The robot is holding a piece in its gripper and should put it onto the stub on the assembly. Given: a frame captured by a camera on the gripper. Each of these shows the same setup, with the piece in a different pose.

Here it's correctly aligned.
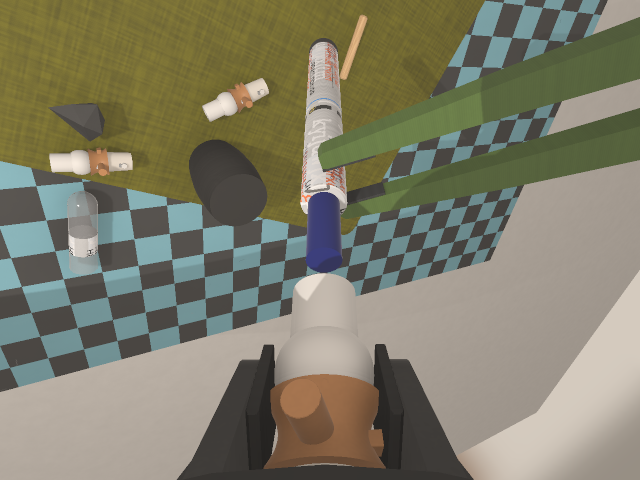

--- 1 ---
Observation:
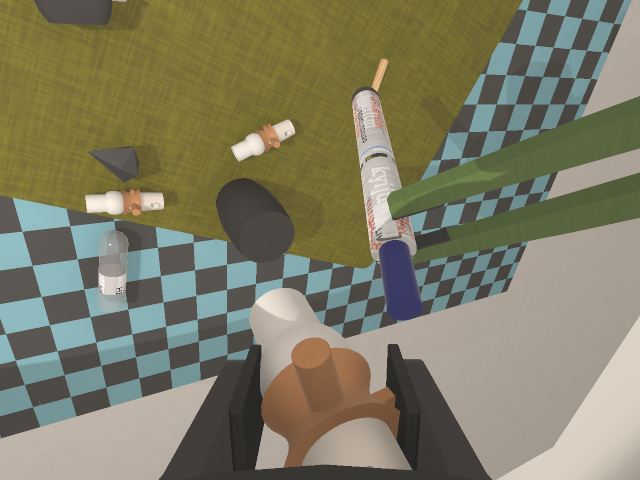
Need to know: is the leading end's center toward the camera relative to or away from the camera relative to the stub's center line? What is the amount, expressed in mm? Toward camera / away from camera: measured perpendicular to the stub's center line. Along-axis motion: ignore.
Toward, 6.0 mm
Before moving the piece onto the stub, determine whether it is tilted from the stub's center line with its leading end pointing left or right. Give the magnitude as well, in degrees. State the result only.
Left, 22 degrees
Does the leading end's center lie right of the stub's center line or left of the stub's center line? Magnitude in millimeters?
Left, 29.6 mm
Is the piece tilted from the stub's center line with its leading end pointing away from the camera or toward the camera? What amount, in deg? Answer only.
Away, 10 degrees
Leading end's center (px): (278, 312)
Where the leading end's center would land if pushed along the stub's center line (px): (280, 297)
